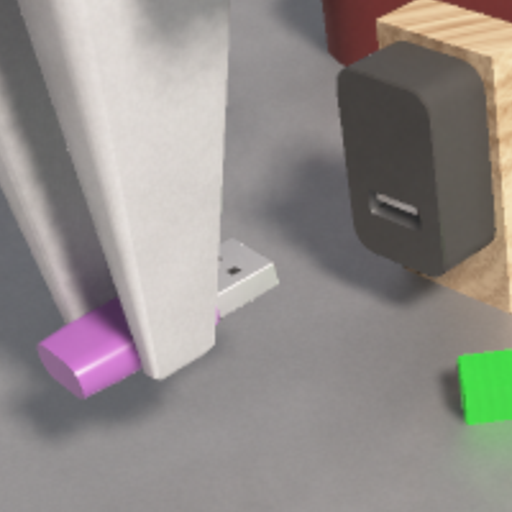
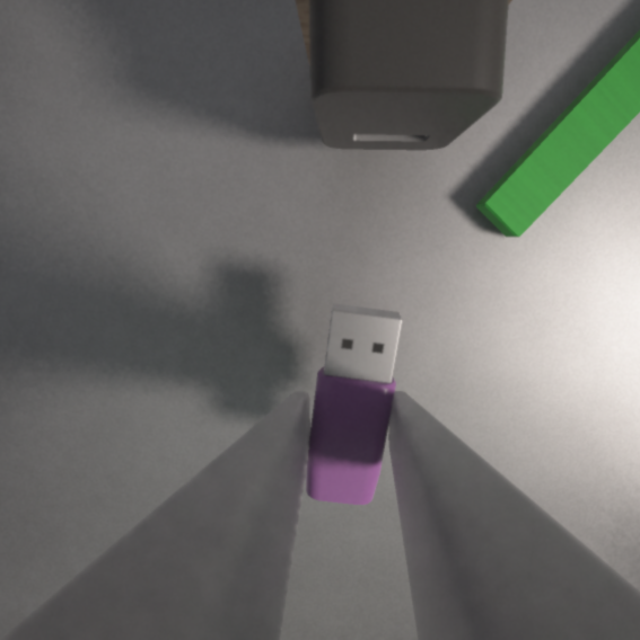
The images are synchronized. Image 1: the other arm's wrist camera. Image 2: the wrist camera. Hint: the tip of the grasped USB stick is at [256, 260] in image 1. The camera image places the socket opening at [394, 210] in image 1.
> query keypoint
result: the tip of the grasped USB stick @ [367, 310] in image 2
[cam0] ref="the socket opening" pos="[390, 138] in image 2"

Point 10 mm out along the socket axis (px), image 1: [354, 234]
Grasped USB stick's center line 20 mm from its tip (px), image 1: [153, 318]
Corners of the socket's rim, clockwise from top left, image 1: [368, 188], [419, 208], [421, 233], [371, 212]
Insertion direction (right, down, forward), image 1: [0.62, -0.43, 0.66]
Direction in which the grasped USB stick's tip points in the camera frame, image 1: [0.71, -0.46, 0.53]
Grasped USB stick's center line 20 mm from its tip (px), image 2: [351, 414]
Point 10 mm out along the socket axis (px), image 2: [389, 200]
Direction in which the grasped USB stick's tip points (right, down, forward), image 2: [0.14, -0.95, -0.28]
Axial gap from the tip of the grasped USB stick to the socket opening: 28 mm
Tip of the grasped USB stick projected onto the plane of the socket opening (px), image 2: [369, 133]
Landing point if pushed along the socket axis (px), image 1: [377, 189]

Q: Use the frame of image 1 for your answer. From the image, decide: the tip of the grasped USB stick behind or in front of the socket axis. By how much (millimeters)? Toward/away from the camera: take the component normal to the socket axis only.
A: Behind, 1 mm

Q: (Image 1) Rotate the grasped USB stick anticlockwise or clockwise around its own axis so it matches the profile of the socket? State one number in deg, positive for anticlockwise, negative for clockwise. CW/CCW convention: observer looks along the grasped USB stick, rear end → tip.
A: -1

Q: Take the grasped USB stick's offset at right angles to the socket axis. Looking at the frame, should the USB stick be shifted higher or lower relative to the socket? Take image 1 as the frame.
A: Lower

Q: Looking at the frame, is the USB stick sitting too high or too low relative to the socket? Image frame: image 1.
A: Too high

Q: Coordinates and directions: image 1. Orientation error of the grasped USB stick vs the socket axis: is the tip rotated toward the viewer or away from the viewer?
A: Toward
